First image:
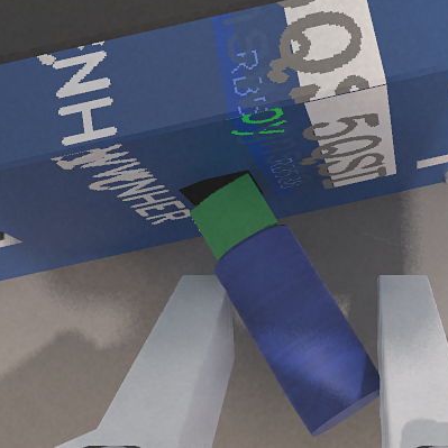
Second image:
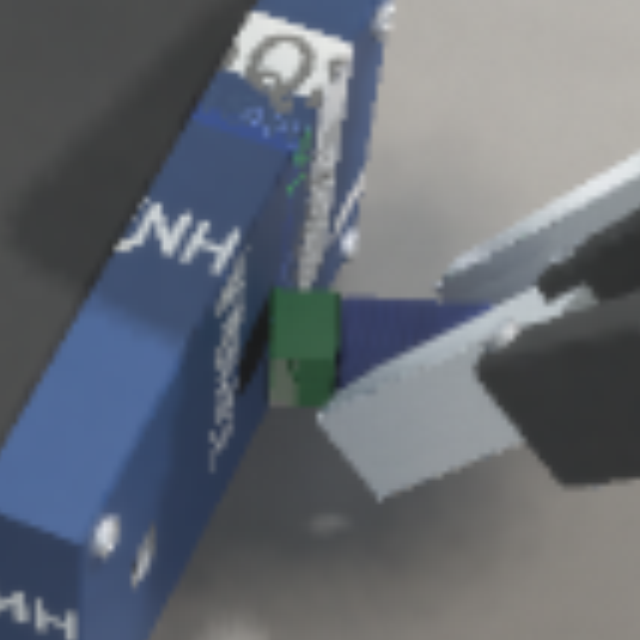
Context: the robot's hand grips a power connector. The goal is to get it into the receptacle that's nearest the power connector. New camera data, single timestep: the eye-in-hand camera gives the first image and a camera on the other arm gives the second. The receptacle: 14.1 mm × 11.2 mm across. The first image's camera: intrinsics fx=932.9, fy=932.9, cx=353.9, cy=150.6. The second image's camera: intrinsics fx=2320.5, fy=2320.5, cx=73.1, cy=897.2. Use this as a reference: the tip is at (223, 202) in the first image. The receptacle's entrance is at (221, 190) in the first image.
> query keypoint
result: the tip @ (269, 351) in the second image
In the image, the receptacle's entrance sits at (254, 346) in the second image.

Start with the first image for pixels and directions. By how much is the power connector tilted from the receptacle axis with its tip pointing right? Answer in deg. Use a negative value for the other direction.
-20

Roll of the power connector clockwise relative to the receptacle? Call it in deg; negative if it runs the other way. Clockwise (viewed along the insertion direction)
4

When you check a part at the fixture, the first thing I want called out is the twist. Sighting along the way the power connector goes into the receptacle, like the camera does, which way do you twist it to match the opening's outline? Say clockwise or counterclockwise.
counterclockwise

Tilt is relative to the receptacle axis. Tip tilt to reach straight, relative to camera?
4° toward the camera.

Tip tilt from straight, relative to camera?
4° away from the camera.
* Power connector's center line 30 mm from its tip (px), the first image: (323, 369)
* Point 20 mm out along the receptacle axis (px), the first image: (243, 315)
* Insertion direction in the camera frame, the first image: [-0.21, -0.93, 0.30]
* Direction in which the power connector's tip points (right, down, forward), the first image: [-0.53, -0.79, 0.30]
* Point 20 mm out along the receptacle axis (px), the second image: (391, 396)
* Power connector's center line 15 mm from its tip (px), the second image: (379, 357)
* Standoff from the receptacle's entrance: 2.1 mm
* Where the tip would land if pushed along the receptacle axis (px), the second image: (254, 346)
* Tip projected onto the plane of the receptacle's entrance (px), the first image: (221, 189)
